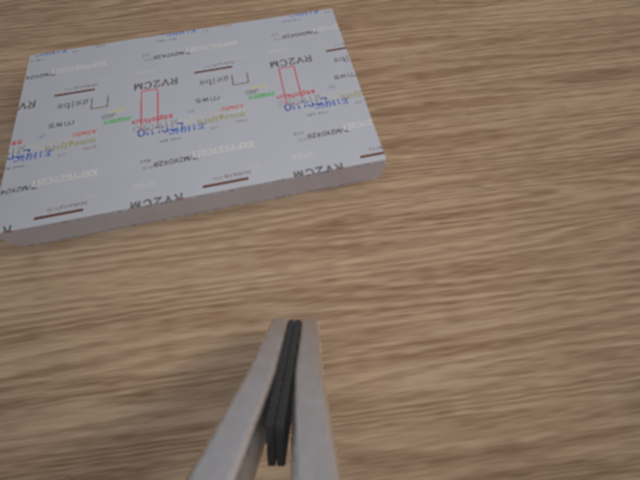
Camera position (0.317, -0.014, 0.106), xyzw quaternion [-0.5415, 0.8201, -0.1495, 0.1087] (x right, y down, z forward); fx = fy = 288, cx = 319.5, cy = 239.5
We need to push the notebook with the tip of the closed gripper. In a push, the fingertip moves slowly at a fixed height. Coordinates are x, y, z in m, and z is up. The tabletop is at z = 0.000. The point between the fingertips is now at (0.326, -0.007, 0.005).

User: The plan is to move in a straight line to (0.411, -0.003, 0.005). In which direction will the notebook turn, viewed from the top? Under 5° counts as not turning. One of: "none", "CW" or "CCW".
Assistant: none

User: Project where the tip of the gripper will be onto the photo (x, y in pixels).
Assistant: (217, 148)
